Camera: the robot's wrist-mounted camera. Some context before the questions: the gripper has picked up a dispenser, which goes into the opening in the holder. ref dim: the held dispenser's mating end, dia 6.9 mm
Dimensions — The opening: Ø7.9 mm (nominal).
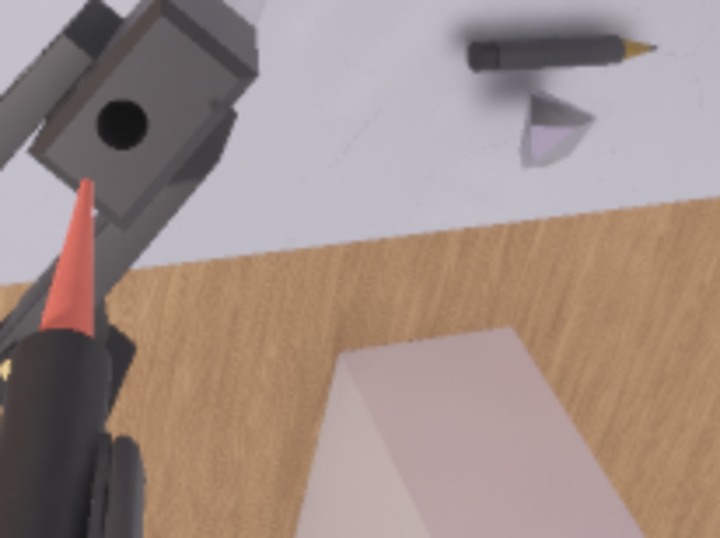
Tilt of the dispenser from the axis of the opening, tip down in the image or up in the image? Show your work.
Tip at x=86, y=182
50 mm back along its center line: x=38, y=530
If it were straight, that would be at x=31, y=317
The difference has a component of 243.0 px down in the image
At about 9.54 px/mm, that's 243.0 / 9.54 = 25.5 mm
Its back end leans asin(25.5 / 50) = 31° that way, so its tip points up in the image
So: up

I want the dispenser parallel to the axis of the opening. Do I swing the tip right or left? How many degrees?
1 degree left

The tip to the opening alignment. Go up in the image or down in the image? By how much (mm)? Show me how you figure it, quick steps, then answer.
Tip at x=86, y=182, opening at x=122, y=124
Gap along the axis ≈ 27.6 mm
Pushed straight in, it lands at x=106, y=134
Its miss has a component of 9.9 px down in the image
Scale that way ≈ 6.49 px/mm
Offset = 9.9 / 6.49 = 1.5 mm
So: 1.5 mm up
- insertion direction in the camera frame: [0.01, -0.10, 1.00]
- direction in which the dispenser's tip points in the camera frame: [0.02, -0.59, 0.81]
